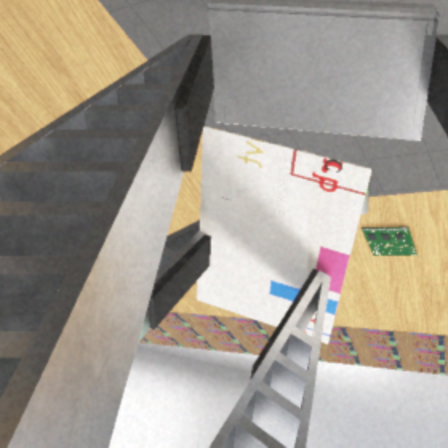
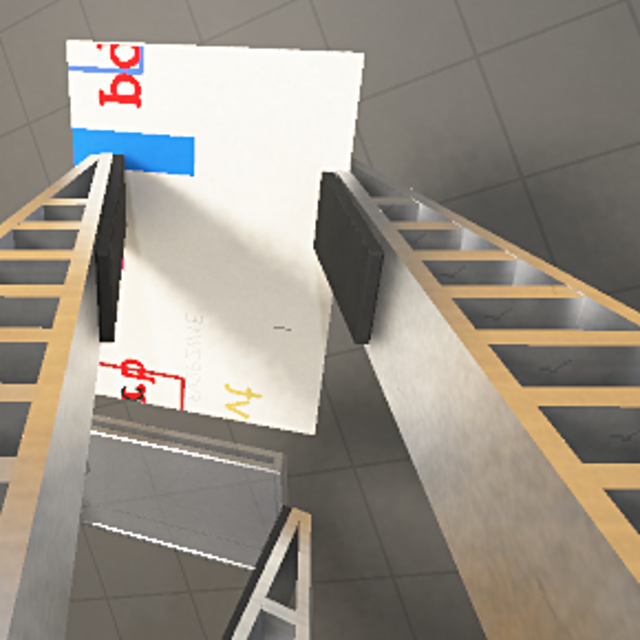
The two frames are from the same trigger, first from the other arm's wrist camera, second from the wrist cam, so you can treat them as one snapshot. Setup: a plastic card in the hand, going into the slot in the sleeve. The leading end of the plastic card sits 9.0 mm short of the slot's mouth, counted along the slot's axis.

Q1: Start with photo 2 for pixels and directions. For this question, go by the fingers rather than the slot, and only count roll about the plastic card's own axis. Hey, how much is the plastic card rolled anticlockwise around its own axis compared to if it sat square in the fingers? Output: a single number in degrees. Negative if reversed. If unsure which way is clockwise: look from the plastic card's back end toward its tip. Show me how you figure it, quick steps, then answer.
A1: Across its tip, its midline runs from [95, 392] to [308, 433]
Square in the fingers, that would run from [89, 411] to [306, 412]
So it's rolled about 14° clockwise
So: -14

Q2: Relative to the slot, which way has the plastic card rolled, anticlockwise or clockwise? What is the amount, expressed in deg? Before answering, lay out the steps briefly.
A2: Across its tip, its midline runs from [95, 392] to [308, 433]
Matched to the slot, that would run from [99, 385] to [306, 442]
So it's rolled about 6° anticlockwise
So: 6° anticlockwise

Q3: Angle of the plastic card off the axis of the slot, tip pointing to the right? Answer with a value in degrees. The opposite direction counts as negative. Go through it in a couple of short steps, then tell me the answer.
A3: Tip at [197, 412]
50 mm back along its center line: [202, 224]
If it were straight, that would be at [173, 225]
The difference has a component of 28.7 px to the right
At about 4.9 px/mm, that's 28.7 / 4.9 = 5.9 mm
Its back end leans asin(5.9 / 50) = 7° that way, so its tip points to the left
So: -7

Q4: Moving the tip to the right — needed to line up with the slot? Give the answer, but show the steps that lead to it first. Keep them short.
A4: Tip at [197, 412], slot at [162, 437]
Gap along the axis ≈ 9.0 mm
Pushed straight in, it lands at [200, 440]
Its miss has a component of 37.7 px to the right
Scale that way ≈ 4.09 px/mm
Offset = 37.7 / 4.09 = 9.2 mm
So: no

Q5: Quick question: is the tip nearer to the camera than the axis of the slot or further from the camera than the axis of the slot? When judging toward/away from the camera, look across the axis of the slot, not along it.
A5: nearer

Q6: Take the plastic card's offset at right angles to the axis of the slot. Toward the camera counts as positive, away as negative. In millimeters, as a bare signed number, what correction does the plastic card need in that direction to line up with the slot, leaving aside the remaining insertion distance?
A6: -2.7

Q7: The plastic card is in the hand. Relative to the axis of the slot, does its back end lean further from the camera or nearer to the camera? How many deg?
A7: 0°

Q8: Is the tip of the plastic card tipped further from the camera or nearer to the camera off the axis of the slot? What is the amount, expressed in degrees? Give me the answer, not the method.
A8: 0°
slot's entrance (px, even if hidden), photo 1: [315, 126]
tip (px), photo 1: [284, 146]
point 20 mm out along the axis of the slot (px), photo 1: [313, 181]
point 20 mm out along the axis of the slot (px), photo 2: [151, 373]
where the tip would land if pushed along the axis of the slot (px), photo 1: [284, 121]
